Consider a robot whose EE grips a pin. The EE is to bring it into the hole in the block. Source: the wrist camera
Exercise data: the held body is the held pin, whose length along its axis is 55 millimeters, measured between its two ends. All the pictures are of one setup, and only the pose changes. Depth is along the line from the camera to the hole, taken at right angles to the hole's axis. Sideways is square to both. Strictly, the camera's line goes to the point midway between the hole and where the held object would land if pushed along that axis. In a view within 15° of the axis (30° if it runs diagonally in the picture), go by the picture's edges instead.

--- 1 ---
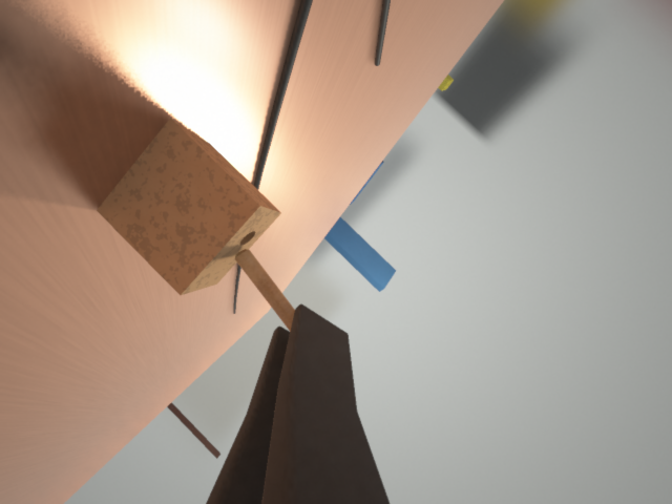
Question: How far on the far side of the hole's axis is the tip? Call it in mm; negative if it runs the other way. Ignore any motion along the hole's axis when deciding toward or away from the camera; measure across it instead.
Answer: 3.2
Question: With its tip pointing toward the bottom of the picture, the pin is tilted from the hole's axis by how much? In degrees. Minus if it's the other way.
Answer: -8
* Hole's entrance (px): (247, 238)

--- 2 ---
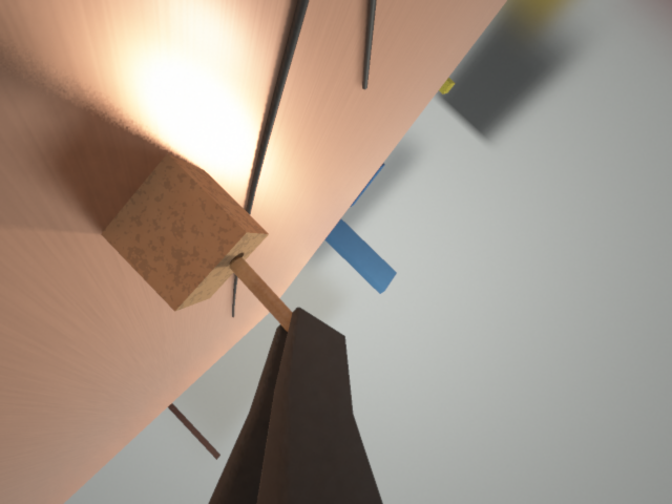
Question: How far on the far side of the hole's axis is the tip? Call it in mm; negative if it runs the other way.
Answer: -0.3
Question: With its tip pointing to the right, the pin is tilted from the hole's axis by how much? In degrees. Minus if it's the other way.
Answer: 2
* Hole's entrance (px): (236, 258)

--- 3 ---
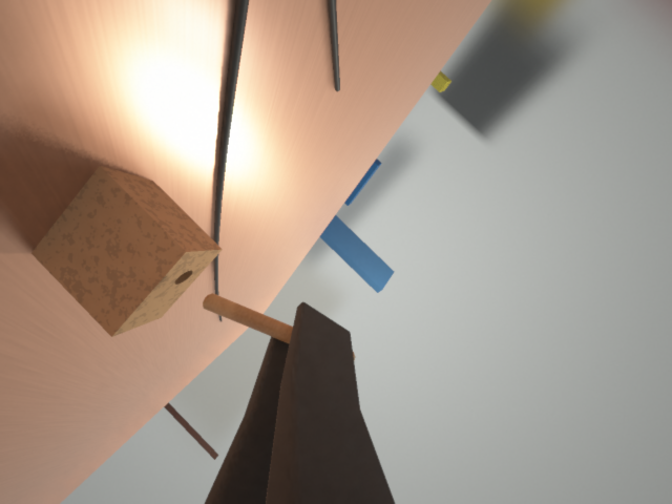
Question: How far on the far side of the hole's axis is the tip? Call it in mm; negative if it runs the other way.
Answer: 1.5
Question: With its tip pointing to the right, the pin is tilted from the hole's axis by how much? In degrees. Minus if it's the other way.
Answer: -21
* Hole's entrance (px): (184, 277)

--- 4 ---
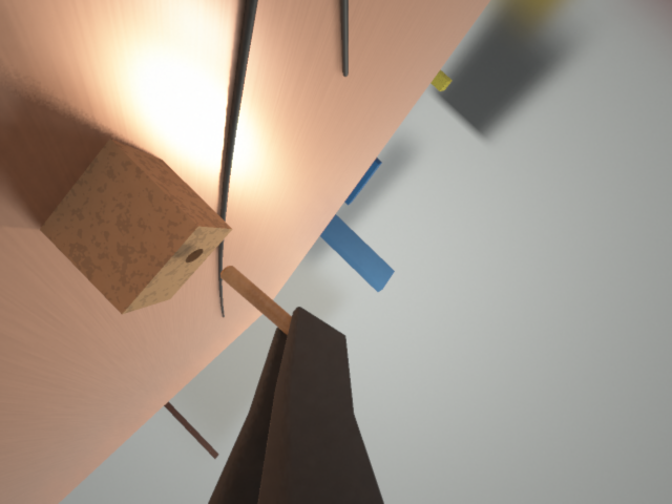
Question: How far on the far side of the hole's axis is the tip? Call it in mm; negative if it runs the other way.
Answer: 4.1
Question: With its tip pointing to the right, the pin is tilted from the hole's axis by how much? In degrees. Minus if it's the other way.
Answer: -4
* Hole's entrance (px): (194, 255)

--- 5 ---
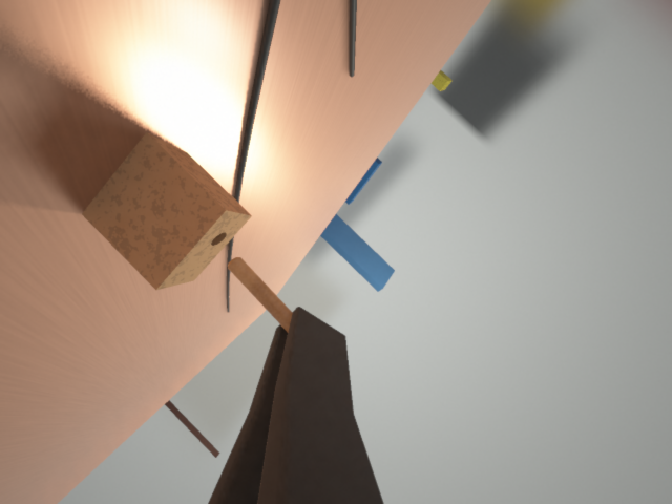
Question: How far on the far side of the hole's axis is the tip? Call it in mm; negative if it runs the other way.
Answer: -2.8
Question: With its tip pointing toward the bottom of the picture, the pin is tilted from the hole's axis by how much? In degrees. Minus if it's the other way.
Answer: -2
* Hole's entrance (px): (219, 239)

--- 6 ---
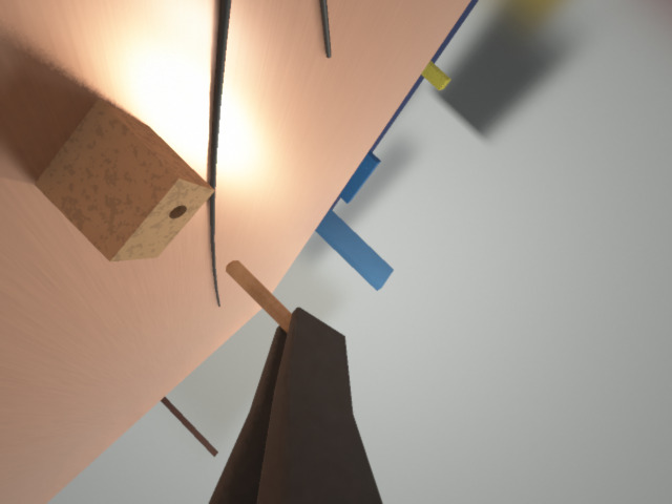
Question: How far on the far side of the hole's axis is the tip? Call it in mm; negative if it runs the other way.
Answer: 0.0
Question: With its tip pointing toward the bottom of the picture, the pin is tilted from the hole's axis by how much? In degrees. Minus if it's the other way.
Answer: 0
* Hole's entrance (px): (178, 212)
